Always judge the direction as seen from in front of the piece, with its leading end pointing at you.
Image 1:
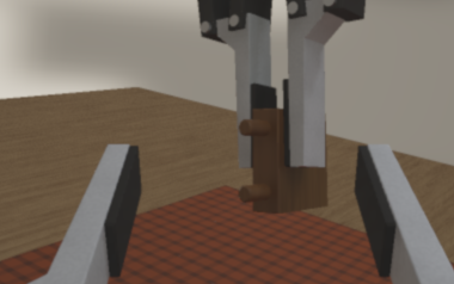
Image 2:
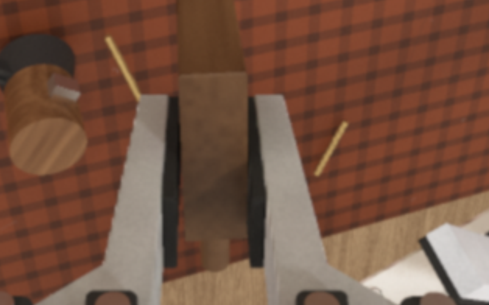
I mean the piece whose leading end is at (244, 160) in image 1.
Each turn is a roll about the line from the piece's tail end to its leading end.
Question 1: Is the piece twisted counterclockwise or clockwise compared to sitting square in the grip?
Clockwise
